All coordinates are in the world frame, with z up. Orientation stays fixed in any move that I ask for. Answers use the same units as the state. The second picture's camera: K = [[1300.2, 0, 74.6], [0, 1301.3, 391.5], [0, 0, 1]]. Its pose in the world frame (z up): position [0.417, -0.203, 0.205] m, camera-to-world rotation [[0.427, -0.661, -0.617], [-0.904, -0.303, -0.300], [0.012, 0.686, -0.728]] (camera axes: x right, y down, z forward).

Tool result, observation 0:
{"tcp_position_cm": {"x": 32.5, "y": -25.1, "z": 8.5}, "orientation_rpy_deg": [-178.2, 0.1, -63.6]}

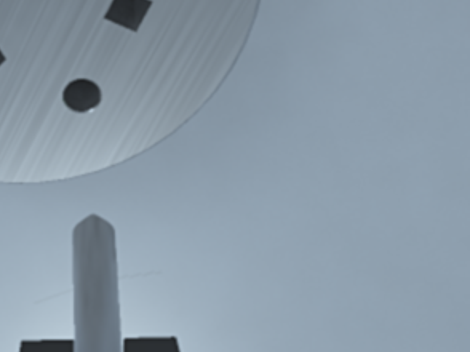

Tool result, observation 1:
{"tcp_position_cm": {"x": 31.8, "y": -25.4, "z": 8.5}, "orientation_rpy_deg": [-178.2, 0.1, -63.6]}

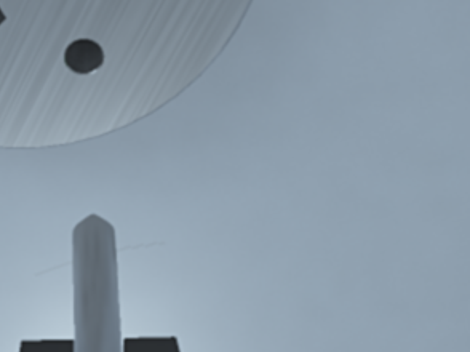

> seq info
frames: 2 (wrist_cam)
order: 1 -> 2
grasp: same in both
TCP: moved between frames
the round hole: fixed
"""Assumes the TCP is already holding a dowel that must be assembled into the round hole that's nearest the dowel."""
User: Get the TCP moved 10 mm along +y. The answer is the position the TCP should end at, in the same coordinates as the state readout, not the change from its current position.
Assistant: {"x": 31.8, "y": -24.4, "z": 8.5}
